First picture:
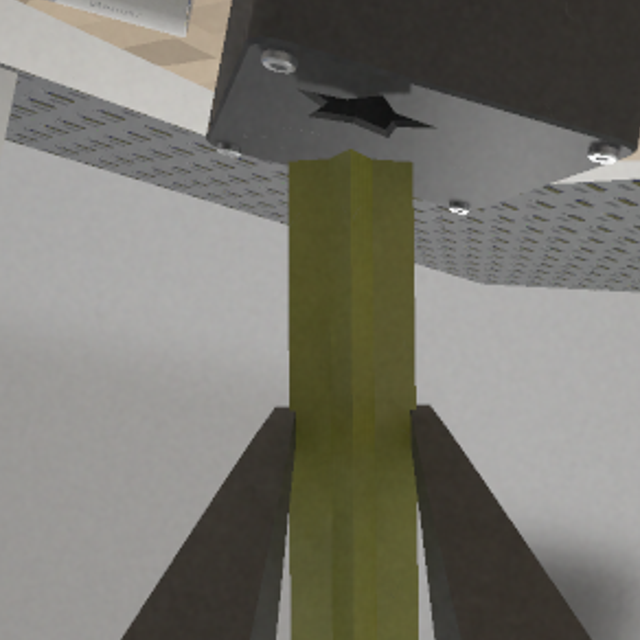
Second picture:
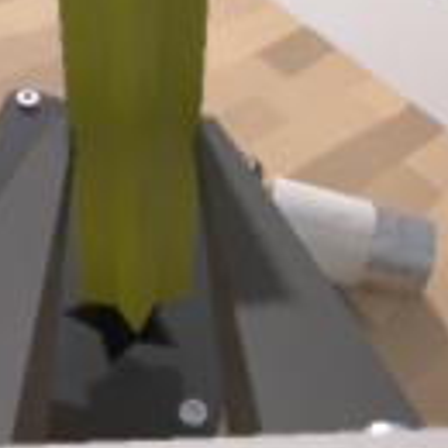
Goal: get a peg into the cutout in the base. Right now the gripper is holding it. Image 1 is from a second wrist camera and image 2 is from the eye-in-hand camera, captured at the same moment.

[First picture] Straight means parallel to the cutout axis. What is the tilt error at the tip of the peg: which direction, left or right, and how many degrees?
Left, 11°
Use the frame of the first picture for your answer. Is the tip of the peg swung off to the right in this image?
No.
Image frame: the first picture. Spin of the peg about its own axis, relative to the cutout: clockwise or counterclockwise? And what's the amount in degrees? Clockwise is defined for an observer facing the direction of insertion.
15 deg counterclockwise
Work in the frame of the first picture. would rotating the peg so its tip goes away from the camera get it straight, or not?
no
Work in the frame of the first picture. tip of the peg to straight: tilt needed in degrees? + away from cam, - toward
-3°
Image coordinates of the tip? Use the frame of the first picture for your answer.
(351, 166)
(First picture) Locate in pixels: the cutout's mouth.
(362, 114)
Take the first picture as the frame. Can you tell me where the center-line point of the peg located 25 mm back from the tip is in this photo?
(352, 307)
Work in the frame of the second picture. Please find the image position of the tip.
(135, 283)
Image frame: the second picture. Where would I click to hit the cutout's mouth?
(125, 314)
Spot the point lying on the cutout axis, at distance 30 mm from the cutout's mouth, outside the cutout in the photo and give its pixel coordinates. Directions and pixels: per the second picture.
(154, 219)
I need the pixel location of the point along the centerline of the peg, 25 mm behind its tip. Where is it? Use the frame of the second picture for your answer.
(135, 203)
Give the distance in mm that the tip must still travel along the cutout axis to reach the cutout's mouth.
9.3 mm
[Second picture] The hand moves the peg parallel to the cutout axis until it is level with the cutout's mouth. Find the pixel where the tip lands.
(127, 310)
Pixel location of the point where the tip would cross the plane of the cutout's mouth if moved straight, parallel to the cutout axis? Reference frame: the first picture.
(360, 115)
